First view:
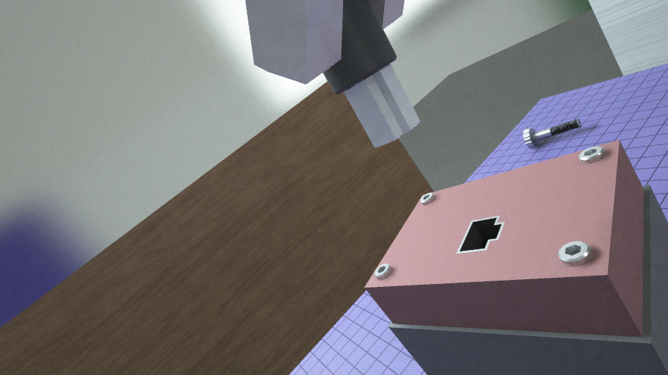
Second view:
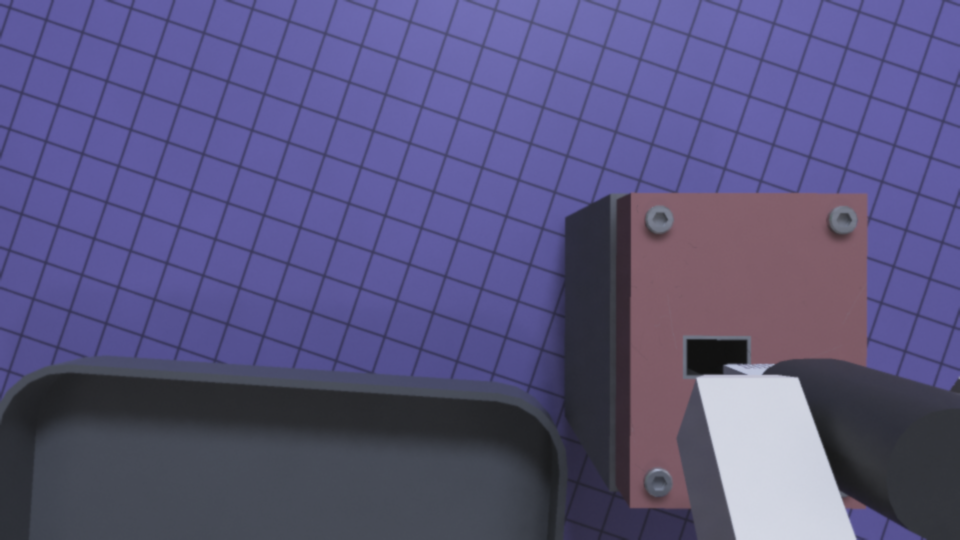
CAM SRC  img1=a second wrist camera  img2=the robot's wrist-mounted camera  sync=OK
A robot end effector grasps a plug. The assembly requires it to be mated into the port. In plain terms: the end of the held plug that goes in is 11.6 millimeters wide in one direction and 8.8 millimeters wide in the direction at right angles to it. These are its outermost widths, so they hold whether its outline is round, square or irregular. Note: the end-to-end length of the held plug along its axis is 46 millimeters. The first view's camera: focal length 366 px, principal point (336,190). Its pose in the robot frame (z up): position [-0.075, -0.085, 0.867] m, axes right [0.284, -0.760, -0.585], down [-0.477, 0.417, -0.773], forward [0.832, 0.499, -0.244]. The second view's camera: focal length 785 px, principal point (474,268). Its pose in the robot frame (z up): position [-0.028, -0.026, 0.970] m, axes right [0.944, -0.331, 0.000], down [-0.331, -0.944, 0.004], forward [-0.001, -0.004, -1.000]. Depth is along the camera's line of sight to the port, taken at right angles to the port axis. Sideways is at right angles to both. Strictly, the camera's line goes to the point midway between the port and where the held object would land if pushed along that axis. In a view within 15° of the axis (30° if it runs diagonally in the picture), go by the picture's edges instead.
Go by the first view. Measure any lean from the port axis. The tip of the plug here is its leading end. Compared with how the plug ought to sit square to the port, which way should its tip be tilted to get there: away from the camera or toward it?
Away from the camera

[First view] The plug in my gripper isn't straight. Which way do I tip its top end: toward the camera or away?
Toward the camera.

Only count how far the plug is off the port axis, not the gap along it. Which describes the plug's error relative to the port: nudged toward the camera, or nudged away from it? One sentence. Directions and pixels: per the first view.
It's nudged toward the camera.

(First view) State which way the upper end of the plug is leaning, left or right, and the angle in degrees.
Right, 5 degrees

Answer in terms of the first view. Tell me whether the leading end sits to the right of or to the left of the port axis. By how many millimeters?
Left, 3 mm
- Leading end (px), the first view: (397,134)
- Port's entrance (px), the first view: (478,234)
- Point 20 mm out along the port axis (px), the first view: (440,176)
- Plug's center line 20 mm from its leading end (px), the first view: (356,57)
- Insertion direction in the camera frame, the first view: [0.59, 0.77, 0.24]
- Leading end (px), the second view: (758,384)
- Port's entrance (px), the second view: (716,357)
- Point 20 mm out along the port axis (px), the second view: (751,370)
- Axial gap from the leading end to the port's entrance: 36 mm
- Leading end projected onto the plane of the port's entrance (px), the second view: (693,357)
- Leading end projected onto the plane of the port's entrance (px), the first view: (473,246)
